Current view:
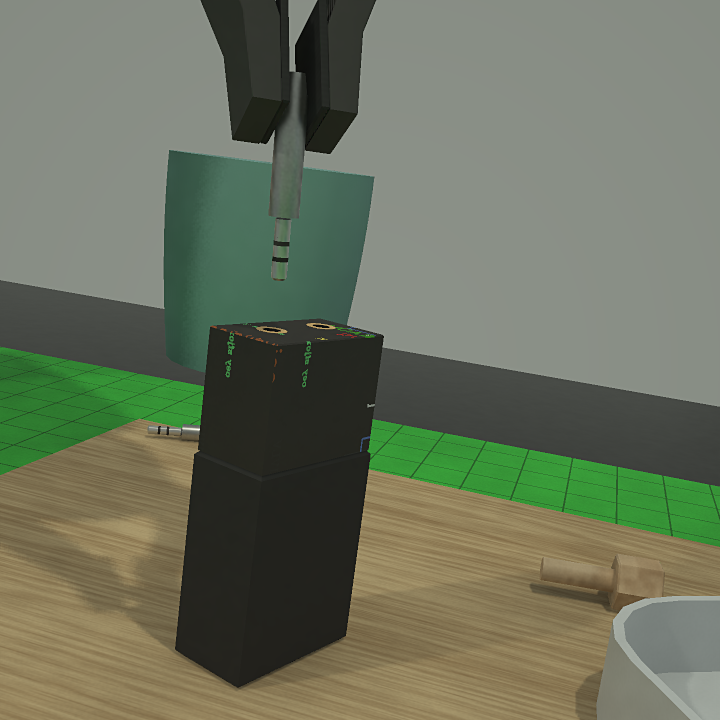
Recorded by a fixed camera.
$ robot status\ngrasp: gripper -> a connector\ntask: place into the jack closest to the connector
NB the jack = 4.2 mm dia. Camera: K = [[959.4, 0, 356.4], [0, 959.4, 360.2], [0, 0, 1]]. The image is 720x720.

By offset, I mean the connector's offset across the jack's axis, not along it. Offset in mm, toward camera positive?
3.4 mm
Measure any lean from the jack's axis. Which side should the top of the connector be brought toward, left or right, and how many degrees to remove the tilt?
Right, 2°
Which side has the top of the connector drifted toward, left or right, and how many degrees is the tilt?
Left, 2°
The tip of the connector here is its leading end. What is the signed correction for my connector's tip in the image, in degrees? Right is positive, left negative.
-2°
